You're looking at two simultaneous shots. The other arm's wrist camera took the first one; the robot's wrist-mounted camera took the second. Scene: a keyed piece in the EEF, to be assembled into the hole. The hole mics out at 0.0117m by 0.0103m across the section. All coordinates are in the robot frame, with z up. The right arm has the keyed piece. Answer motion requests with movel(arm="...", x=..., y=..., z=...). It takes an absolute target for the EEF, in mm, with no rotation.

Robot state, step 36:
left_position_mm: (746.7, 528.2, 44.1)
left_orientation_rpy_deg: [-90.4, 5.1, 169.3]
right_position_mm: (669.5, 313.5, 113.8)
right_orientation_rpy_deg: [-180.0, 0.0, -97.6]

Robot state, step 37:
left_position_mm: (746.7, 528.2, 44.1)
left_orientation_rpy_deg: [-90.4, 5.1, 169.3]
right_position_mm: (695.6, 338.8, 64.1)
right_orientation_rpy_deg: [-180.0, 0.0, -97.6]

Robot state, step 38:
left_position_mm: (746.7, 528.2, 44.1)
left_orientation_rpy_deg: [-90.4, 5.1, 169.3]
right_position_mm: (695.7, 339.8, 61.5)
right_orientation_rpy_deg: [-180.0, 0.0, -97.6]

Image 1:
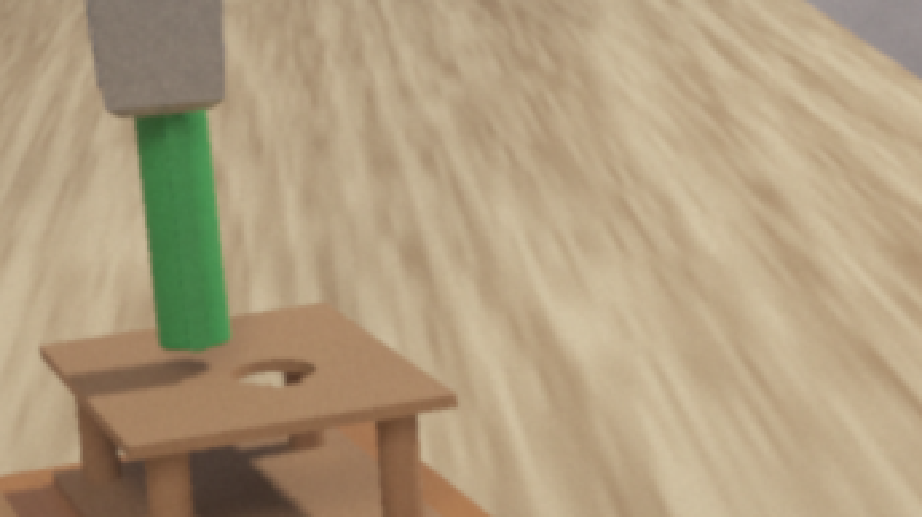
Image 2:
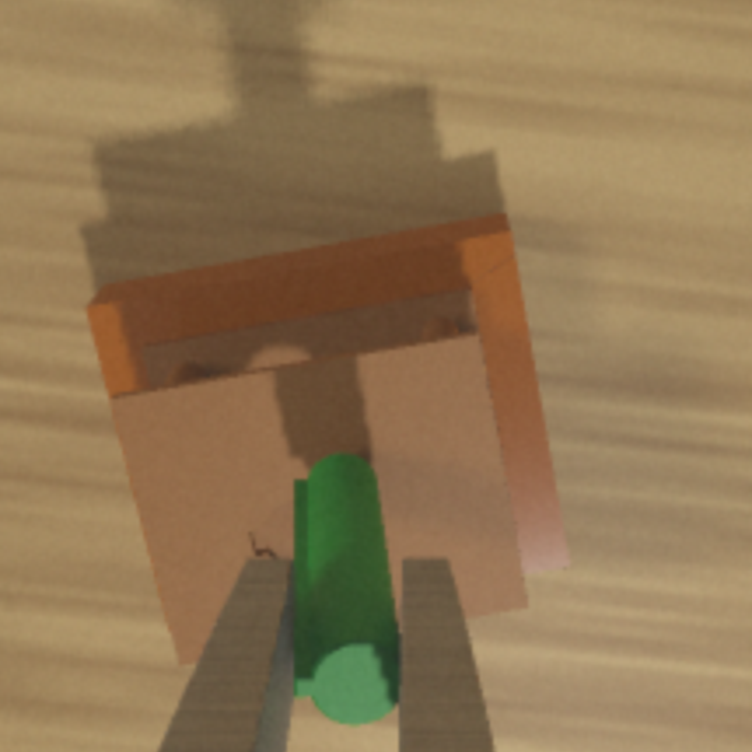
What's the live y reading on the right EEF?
339.8
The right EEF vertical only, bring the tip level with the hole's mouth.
movel(arm="right", x=695.7, y=339.8, z=58.7)
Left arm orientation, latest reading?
[-90.4, 5.1, 169.3]
